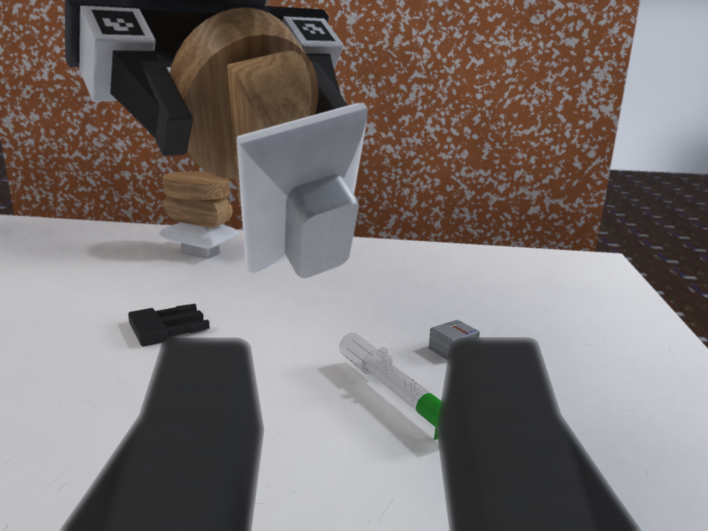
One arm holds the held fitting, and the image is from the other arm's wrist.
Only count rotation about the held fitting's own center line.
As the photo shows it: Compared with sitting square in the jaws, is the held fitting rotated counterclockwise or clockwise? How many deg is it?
Counterclockwise, 15°
